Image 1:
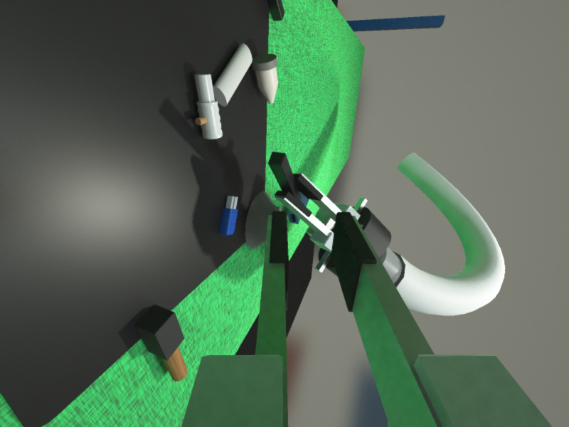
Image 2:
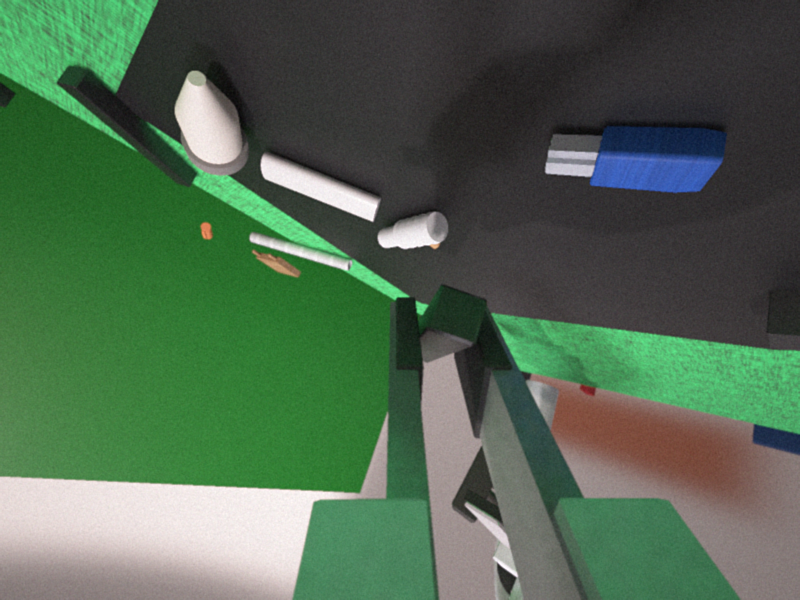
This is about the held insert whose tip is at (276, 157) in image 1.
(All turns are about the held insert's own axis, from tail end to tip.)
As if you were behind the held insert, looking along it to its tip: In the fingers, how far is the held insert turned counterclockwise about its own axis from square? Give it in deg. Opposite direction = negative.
-19
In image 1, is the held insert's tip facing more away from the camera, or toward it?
toward
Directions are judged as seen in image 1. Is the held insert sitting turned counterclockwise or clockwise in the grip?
counterclockwise
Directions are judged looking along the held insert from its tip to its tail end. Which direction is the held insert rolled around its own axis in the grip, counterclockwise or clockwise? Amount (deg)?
counterclockwise, 19°
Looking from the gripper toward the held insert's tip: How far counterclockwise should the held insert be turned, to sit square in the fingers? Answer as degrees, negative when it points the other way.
19
